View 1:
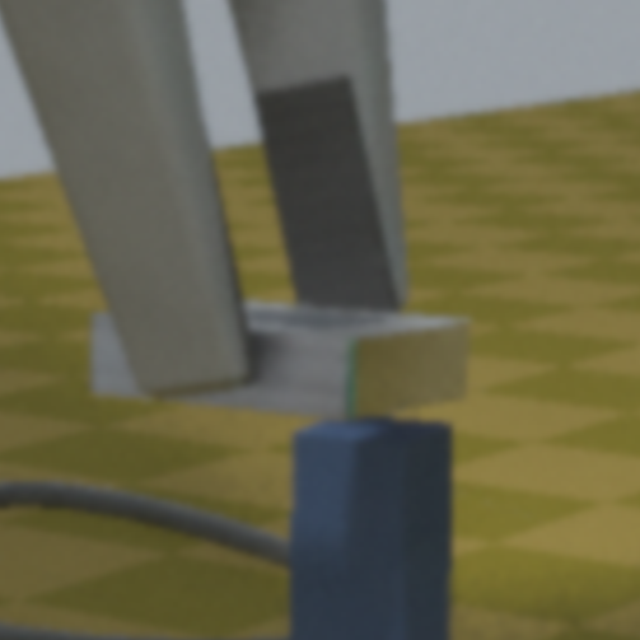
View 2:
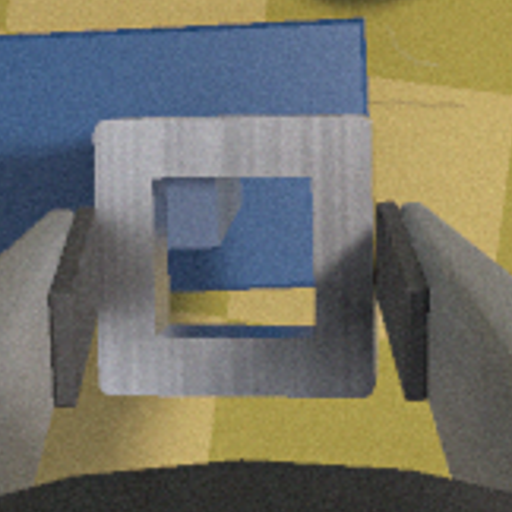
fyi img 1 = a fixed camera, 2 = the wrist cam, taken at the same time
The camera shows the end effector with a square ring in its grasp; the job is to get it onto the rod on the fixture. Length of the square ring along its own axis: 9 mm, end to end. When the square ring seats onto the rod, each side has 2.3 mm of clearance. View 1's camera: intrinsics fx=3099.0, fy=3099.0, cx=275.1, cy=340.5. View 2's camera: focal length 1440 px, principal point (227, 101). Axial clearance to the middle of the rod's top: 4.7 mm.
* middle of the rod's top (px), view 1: (373, 427)
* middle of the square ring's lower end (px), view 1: (281, 396)
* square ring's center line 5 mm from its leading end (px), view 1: (283, 352)
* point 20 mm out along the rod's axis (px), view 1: (375, 253)
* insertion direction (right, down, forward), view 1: [-0.01, 0.99, 0.17]
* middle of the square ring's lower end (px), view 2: (243, 248)
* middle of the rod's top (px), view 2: (159, 193)
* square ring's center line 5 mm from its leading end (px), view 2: (237, 253)
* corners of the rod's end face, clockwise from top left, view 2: (101, 139), (213, 134), (218, 247), (106, 251)
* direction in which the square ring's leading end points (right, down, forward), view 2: [0.14, -0.02, 0.99]
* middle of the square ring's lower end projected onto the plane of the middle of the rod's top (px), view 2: (244, 243)
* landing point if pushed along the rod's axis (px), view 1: (280, 438)
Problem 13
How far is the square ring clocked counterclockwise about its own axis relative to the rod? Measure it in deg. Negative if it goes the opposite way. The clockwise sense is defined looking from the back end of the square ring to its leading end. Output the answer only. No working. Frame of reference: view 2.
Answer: -1
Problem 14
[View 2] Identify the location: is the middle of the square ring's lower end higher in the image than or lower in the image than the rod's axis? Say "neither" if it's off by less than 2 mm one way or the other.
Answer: lower
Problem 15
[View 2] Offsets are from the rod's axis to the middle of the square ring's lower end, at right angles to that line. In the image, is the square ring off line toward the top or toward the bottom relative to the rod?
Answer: Toward the bottom
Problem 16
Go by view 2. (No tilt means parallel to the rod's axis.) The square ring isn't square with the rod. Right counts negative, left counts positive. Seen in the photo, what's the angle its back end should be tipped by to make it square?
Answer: -5°
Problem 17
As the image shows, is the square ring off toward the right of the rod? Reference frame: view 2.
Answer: Yes
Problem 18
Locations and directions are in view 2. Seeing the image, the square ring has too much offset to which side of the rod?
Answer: The right
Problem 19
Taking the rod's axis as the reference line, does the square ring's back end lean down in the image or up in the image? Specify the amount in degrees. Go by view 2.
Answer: 0°
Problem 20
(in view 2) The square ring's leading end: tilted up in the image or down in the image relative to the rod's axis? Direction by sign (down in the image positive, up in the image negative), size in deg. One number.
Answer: 0
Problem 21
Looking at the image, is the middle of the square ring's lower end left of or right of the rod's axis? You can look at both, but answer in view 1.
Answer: left
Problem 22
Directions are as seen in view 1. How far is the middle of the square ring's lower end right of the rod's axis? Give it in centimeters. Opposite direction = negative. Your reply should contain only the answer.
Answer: -1.05
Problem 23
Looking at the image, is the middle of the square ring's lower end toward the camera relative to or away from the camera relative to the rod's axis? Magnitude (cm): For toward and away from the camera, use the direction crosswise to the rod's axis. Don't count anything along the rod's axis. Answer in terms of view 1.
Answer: 0.66 cm toward
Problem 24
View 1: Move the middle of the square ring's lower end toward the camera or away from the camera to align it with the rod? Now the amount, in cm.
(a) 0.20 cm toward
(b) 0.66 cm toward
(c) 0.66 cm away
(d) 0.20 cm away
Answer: c
